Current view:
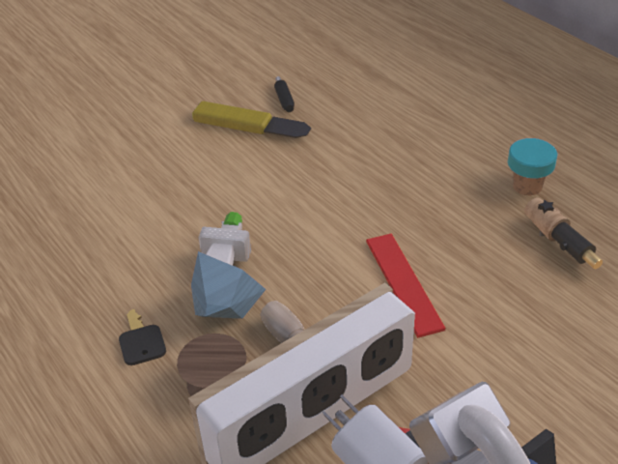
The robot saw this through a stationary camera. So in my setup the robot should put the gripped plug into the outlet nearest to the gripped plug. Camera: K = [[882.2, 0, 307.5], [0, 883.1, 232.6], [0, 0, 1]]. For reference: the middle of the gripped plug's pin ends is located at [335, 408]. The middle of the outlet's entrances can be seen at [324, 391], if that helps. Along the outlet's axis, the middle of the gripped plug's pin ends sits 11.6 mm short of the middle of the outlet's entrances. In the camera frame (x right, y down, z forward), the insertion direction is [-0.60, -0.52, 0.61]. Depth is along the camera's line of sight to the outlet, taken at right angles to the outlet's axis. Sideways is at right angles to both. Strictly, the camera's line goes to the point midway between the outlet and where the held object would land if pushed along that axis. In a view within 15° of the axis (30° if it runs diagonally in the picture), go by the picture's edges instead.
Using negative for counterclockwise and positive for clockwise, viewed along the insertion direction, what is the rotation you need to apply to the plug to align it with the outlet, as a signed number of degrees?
+19°
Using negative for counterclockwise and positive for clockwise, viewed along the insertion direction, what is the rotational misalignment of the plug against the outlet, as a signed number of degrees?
-19°
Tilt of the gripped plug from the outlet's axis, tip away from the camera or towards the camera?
towards
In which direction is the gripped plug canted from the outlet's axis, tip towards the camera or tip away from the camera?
towards
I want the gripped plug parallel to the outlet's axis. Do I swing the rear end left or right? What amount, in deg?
left, 1 deg
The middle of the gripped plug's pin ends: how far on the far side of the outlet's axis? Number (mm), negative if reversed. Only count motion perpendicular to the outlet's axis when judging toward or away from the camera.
0.6
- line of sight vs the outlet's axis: 60 deg
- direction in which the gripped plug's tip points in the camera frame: [-0.64, -0.55, 0.54]
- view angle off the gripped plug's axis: 66 deg
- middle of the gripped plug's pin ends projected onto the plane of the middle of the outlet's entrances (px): [322, 395]
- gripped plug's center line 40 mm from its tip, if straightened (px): [383, 459]
